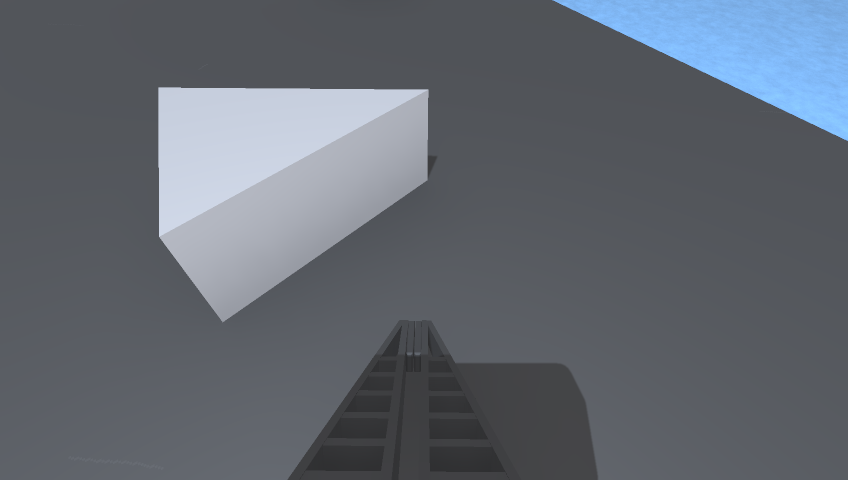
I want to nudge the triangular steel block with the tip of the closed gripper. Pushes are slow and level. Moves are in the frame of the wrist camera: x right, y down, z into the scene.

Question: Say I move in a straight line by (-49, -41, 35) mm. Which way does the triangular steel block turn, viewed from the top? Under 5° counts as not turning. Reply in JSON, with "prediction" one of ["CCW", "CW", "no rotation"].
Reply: {"prediction": "no rotation"}

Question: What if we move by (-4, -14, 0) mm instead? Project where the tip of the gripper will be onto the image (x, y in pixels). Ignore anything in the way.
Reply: (401, 282)

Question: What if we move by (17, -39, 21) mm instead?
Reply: (465, 206)

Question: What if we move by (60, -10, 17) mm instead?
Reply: (592, 289)

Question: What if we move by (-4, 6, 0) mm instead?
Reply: (402, 349)
